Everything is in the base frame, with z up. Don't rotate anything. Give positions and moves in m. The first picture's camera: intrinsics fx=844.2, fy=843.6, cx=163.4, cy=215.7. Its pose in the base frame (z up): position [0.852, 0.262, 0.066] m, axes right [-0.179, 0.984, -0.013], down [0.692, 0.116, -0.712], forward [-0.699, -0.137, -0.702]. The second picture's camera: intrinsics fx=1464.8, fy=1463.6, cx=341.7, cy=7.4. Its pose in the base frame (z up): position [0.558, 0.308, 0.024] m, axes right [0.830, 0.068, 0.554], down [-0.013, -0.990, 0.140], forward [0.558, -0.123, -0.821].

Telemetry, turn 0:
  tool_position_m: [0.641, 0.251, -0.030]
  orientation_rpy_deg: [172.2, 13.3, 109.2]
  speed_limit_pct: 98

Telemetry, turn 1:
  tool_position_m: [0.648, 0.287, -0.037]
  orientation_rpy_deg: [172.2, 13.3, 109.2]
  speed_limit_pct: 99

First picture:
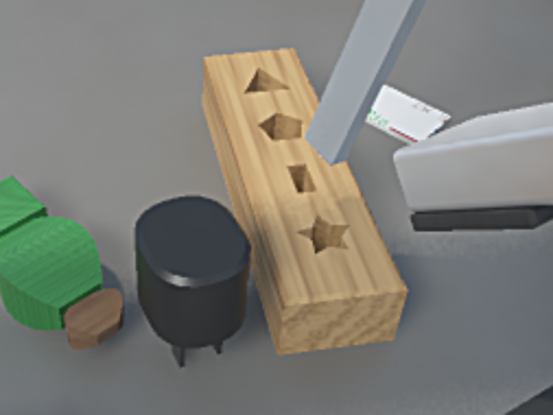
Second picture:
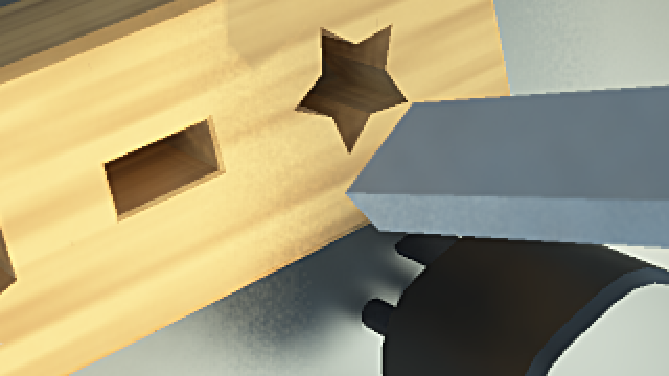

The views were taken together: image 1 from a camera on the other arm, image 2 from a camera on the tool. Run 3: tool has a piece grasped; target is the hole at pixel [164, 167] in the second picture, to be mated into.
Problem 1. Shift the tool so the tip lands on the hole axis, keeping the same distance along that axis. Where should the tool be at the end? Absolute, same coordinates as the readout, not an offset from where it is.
[0.633, 0.282, -0.037]
